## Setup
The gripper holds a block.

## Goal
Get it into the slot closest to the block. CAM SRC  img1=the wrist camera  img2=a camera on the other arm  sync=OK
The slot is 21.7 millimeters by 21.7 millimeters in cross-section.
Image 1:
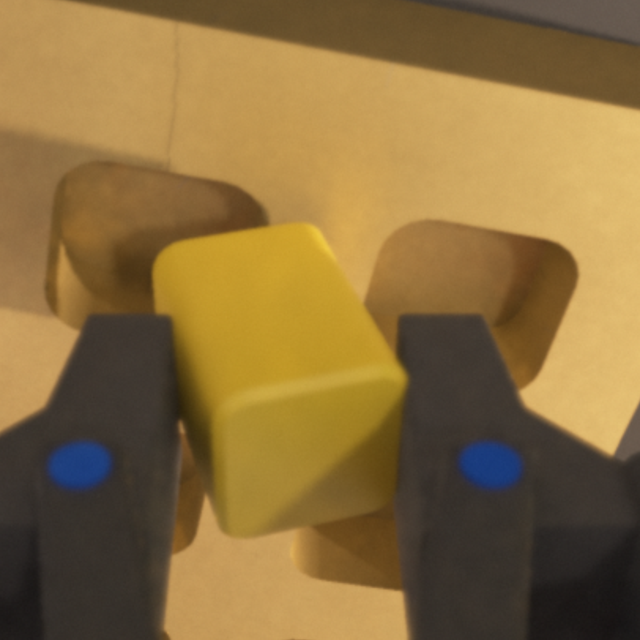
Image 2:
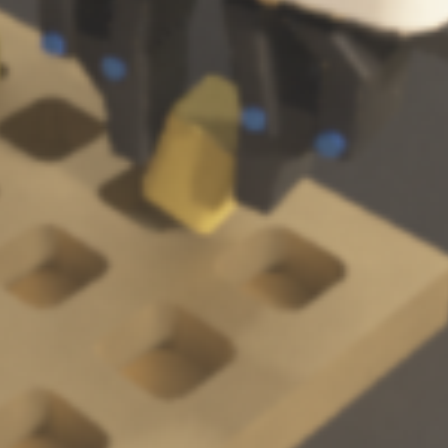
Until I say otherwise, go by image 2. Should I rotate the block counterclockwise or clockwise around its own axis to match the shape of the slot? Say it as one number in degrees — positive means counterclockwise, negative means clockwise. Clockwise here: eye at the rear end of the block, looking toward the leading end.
-11.4
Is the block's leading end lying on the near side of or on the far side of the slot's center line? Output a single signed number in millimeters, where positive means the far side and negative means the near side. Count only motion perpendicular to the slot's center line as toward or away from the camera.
-5.9
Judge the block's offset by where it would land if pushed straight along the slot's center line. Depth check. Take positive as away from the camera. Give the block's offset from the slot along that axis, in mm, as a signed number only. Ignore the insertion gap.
-5.9
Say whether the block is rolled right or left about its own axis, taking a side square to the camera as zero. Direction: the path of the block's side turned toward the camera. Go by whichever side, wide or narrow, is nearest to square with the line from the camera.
left
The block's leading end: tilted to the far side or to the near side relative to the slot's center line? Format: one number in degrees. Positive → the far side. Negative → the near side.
8.9
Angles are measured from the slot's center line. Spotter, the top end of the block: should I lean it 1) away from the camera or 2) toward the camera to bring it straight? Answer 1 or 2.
1
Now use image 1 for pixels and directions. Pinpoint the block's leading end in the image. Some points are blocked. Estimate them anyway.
x=238, y=300
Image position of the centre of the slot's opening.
x=152, y=260
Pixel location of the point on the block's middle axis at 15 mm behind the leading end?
x=281, y=390
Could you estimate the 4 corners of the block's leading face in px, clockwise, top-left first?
x=157, y=247, x=314, y=221, x=311, y=348, x=167, y=375
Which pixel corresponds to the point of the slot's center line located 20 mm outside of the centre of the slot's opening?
x=134, y=382
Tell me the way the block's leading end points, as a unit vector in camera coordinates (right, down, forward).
[-0.29, -0.59, 0.75]
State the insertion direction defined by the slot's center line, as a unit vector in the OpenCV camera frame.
[0.00, -0.62, 0.79]
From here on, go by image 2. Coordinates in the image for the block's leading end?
x=191, y=194
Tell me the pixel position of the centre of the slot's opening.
x=157, y=193
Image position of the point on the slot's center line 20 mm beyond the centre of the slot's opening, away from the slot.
x=159, y=117
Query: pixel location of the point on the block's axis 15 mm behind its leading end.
x=212, y=146
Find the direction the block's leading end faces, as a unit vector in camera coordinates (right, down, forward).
[-0.17, 0.71, 0.69]
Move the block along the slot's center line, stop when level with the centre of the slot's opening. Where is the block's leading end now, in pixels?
x=190, y=212
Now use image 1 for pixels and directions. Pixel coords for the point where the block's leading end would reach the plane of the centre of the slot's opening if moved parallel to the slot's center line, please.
x=240, y=273
